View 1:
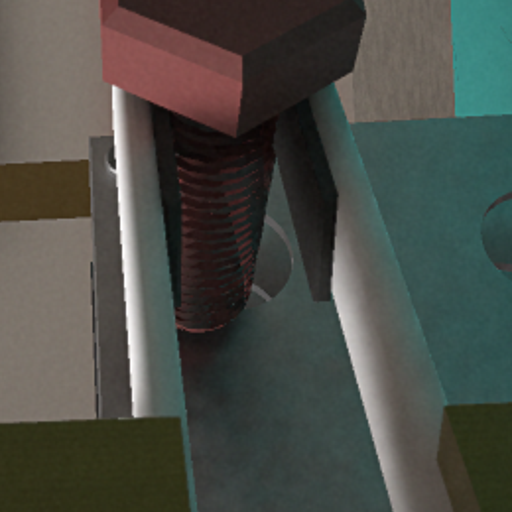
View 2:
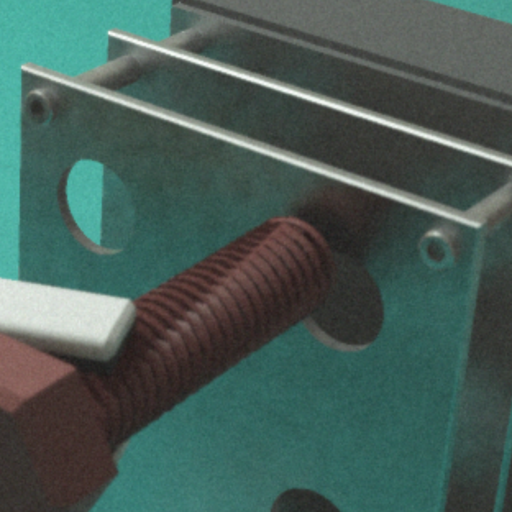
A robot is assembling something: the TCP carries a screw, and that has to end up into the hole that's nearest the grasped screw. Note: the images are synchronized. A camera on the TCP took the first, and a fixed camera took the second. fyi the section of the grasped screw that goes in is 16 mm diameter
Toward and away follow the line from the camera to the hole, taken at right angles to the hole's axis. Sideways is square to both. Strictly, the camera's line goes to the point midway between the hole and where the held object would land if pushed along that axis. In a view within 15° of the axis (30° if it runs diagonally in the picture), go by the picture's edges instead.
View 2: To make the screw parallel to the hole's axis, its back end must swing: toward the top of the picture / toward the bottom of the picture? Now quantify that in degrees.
0°

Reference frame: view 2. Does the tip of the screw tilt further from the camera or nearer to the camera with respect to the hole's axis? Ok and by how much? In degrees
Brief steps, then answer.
Tip at (296, 262)
50 mm back along its center line: (83, 398)
If it were straight, that would be at (88, 392)
The difference has a component of 7.7 px further from the camera
At about 5.04 px/mm, that's 7.7 / 5.04 = 1.5 mm
Its back end leans asin(1.5 / 50) = 2° that way, so its tip points nearer to the camera
Answer: Nearer, 2°

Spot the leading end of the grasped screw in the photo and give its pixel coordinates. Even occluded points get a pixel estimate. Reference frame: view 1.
(195, 281)

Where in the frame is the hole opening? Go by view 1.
(234, 255)

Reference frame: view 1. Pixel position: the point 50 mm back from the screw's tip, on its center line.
(215, 74)

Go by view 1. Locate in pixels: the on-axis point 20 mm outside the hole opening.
(240, 183)

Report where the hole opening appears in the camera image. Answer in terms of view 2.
(337, 301)

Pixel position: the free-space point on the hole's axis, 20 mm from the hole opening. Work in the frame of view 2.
(264, 350)

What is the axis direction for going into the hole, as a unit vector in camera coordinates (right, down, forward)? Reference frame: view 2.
[0.58, -0.35, 0.73]

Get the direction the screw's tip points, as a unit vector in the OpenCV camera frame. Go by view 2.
[0.60, -0.37, 0.71]

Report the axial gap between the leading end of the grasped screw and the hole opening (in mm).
3.9 mm

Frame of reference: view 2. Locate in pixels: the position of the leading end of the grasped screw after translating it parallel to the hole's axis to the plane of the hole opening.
(310, 254)

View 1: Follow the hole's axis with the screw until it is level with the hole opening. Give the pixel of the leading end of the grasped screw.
(195, 293)

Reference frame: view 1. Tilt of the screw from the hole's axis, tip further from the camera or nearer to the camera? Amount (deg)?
Further, 1°
